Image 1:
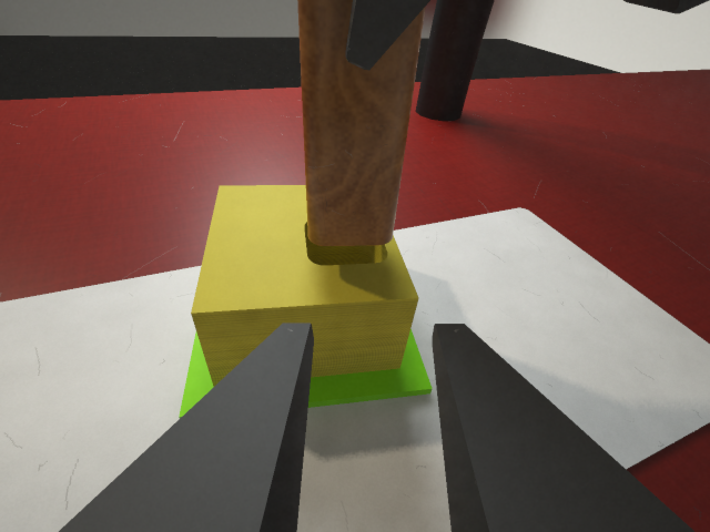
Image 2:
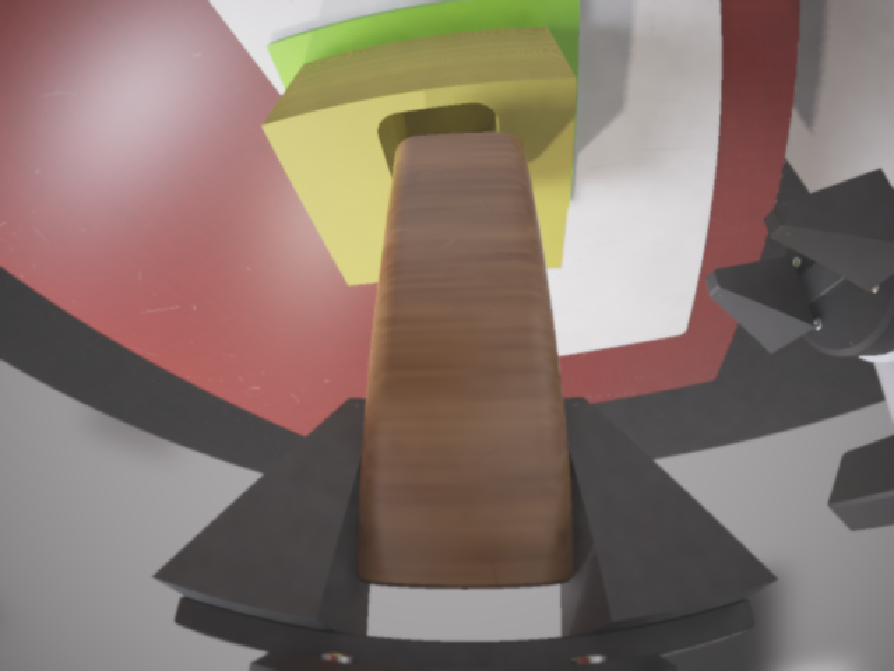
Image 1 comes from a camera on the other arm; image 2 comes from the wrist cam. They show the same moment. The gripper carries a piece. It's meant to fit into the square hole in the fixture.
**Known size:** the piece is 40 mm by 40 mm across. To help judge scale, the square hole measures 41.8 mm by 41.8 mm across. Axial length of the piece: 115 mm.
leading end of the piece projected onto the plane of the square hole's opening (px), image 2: [461, 154]
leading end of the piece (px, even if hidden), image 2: [462, 180]

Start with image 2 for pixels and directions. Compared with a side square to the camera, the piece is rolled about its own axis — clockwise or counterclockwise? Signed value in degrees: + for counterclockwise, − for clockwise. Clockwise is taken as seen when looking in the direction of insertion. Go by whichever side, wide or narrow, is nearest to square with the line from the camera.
+2

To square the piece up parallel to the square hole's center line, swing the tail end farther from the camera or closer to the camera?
closer
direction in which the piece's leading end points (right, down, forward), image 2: [0.01, -0.88, 0.47]

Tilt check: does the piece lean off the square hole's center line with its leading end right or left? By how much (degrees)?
left, 1 deg

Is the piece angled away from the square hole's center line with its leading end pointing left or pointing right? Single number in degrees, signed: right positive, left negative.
-1
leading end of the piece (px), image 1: [348, 222]
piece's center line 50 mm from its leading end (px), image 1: [353, 120]

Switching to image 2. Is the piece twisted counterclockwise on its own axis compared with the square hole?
no

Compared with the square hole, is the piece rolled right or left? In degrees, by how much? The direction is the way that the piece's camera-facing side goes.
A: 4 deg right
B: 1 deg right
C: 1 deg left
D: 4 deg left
A

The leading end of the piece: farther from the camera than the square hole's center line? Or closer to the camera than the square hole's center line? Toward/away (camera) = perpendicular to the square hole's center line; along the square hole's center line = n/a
closer
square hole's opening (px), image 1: [344, 239]
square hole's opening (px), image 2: [442, 156]
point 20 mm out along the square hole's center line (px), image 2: [441, 191]
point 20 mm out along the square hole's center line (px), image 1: [347, 207]
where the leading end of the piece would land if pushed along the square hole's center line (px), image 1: [346, 247]

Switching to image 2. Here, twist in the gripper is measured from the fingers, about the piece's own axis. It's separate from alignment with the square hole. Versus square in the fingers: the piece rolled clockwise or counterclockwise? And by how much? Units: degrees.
counterclockwise, 2 deg
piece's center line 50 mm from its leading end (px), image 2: [464, 309]
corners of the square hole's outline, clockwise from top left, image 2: [371, 116], [496, 100], [504, 193], [399, 204]

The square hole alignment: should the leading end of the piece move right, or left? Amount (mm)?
left, 6.7 mm

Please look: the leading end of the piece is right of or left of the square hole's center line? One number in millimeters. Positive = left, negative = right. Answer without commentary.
-6.7
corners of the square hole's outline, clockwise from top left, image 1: [303, 218], [374, 216], [391, 262], [308, 266]
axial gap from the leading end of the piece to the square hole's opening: 15.6 mm
